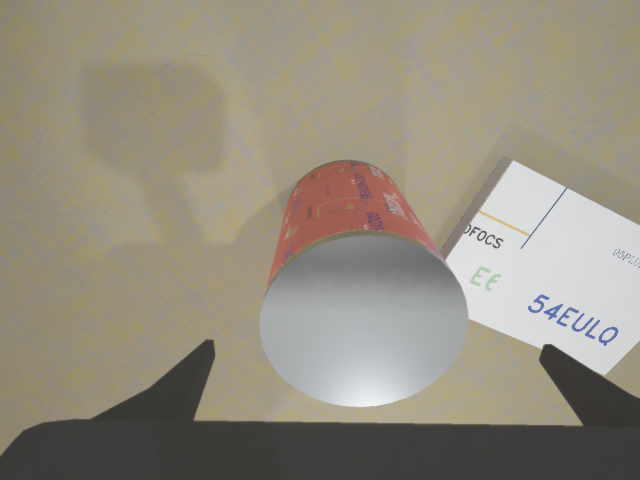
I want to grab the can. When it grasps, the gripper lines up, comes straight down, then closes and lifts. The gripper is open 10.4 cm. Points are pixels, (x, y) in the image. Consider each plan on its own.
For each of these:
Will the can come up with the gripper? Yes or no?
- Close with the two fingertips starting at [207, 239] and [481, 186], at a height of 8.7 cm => No
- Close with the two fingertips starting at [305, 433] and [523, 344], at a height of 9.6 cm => No
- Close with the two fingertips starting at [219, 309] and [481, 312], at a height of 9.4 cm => Yes
